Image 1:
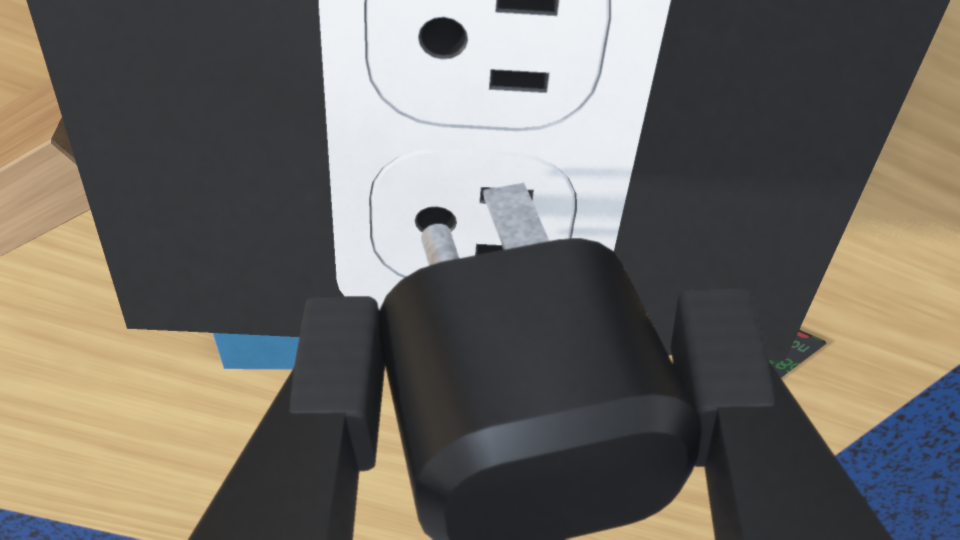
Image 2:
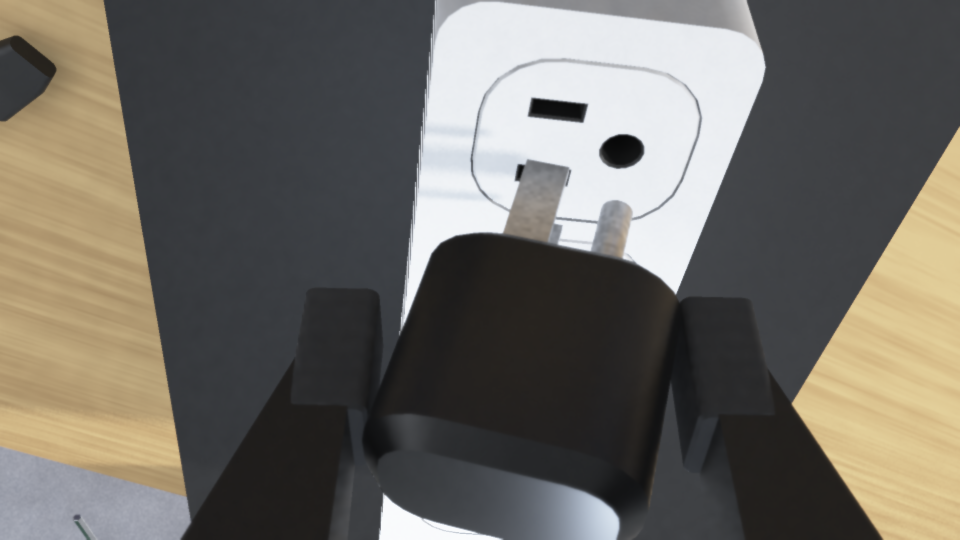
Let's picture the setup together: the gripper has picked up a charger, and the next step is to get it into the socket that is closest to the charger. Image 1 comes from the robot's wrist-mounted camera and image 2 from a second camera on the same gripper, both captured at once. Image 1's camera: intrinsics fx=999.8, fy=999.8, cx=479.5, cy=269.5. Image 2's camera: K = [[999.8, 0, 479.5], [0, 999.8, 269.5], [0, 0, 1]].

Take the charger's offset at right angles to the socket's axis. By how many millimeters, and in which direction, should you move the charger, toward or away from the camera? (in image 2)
5.1 mm toward the camera
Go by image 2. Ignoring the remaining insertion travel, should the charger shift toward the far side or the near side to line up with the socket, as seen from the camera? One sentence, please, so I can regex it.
It should shift toward the near side.
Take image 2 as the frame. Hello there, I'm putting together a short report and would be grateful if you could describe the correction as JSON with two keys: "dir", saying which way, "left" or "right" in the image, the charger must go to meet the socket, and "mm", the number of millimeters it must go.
{"dir": "right", "mm": 1.3}
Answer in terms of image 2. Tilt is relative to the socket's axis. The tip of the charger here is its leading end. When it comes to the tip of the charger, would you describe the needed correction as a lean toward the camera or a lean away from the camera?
Away
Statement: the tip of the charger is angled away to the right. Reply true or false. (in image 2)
true
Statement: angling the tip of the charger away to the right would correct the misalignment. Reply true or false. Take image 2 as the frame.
false
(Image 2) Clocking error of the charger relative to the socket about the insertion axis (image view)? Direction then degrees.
CCW 6 deg
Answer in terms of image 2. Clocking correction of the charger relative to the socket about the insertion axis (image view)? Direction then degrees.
CW 6 deg
